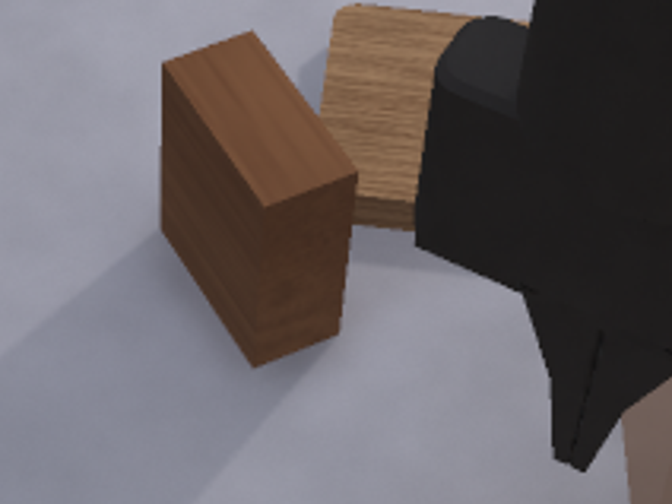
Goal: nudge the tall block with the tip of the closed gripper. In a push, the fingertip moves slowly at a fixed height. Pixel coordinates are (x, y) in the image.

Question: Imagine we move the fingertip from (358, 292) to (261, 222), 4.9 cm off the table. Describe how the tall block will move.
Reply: It slides, and turns clockwise by about 15° (seen from above).
